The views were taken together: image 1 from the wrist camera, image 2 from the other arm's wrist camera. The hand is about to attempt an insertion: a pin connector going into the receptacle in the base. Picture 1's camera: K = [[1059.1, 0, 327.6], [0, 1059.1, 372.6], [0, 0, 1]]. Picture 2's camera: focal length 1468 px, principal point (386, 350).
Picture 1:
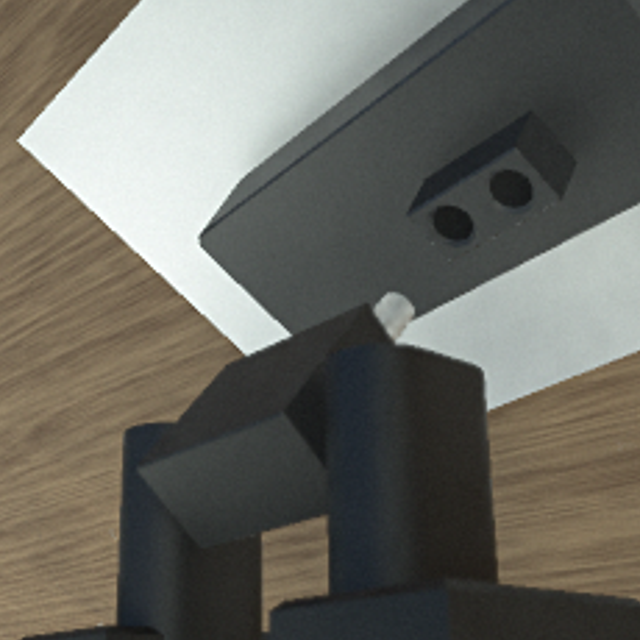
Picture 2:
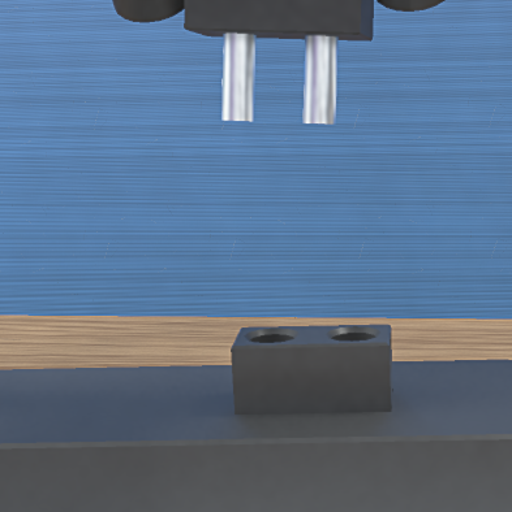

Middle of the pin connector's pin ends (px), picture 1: (363, 323)
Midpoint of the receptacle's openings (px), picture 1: (479, 209)
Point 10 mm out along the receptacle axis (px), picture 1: (460, 250)
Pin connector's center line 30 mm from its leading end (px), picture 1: (256, 463)
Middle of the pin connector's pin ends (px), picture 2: (278, 122)
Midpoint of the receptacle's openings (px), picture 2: (312, 334)
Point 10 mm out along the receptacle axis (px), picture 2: (309, 268)
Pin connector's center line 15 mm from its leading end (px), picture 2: (281, 16)
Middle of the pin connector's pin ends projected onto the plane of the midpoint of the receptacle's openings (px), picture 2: (288, 324)
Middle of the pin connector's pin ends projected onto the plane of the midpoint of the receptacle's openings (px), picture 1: (433, 191)
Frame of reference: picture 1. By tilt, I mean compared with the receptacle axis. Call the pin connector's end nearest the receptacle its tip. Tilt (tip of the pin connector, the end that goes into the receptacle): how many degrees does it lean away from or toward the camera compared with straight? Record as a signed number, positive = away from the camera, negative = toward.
6.8°
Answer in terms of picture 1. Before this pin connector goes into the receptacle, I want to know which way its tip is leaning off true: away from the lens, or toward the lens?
Away from the lens
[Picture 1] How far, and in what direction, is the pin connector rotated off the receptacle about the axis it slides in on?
5.6 degrees clockwise
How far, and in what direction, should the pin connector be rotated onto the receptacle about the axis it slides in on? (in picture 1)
5.6 degrees counterclockwise
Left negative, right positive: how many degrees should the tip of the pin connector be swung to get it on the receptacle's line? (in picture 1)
-5.8°
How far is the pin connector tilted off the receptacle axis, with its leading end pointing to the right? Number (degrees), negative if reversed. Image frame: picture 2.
-4.3
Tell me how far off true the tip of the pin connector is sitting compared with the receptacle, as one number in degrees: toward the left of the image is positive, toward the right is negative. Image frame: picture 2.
4.3°
